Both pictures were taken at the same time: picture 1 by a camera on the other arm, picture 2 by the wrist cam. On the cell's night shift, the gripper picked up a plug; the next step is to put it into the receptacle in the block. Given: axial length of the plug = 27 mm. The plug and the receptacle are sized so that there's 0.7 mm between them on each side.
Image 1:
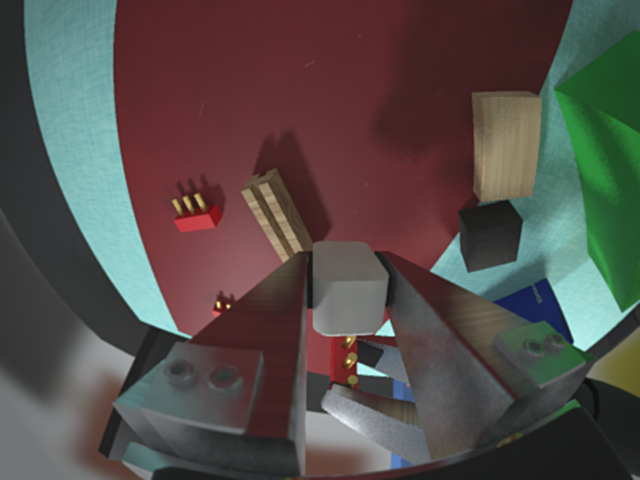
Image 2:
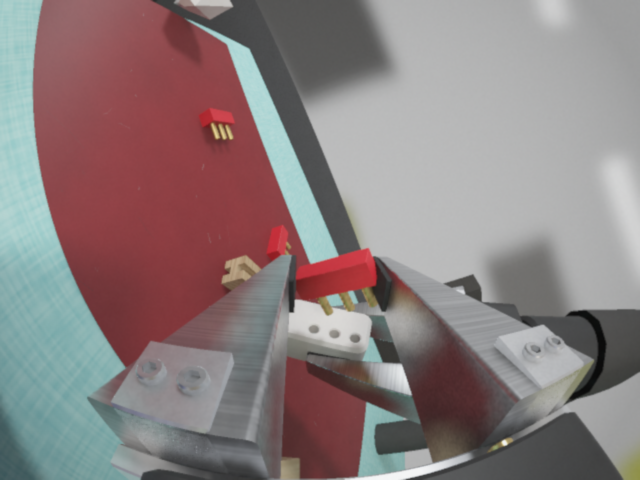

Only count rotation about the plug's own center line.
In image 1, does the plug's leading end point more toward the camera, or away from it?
Toward
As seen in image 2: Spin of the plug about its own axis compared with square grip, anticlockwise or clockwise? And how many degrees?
Clockwise, 19.0 degrees
